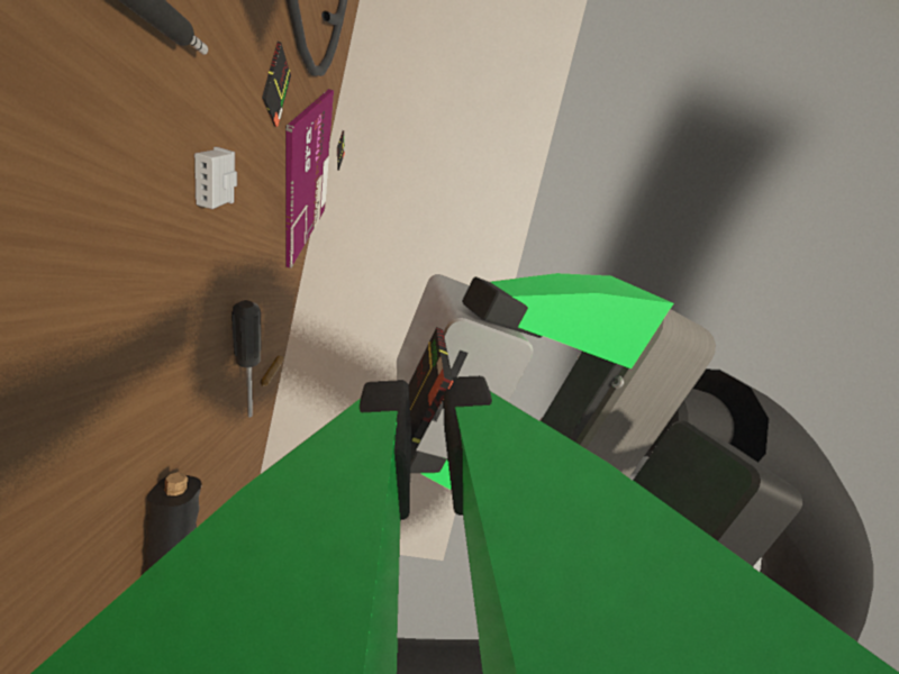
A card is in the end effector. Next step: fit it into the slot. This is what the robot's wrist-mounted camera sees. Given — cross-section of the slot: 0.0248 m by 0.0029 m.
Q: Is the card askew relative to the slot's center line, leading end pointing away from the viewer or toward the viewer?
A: Away

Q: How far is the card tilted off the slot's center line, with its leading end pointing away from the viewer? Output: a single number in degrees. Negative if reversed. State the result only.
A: 2

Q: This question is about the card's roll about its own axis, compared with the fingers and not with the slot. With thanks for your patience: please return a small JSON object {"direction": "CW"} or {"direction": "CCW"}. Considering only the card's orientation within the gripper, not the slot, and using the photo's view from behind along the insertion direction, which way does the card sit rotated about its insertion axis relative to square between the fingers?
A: {"direction": "CW"}

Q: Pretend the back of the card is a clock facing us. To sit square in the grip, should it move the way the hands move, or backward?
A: It should move backward, 27°.

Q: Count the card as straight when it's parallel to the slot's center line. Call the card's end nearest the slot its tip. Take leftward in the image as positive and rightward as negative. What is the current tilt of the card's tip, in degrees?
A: -3°

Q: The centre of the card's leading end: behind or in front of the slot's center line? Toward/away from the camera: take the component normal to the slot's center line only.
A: In front

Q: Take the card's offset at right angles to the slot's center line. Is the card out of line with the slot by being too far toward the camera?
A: Yes

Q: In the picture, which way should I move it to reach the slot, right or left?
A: right

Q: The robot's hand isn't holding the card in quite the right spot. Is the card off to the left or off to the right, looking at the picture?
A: It's off to the left.

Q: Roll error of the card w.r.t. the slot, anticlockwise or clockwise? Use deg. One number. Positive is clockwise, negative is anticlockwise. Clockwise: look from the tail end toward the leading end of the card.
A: 3

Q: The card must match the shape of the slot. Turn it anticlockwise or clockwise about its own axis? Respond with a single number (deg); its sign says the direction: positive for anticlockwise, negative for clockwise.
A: 3

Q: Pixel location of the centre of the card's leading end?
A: (421, 364)

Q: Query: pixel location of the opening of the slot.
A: (447, 387)

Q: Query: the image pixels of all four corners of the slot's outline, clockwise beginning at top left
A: (459, 349), (468, 352), (436, 422), (427, 419)

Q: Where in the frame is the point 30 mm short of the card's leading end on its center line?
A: (423, 421)

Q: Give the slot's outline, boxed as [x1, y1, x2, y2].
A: [427, 349, 468, 422]

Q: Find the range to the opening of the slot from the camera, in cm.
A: 11.9 cm

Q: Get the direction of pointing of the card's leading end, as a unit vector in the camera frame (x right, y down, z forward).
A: [-0.08, -0.35, 0.93]

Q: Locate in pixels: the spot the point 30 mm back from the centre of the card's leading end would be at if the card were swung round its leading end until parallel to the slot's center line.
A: (432, 423)

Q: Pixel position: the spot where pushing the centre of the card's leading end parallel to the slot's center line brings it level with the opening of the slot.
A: (421, 362)

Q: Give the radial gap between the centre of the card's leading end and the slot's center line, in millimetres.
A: 11.3 mm
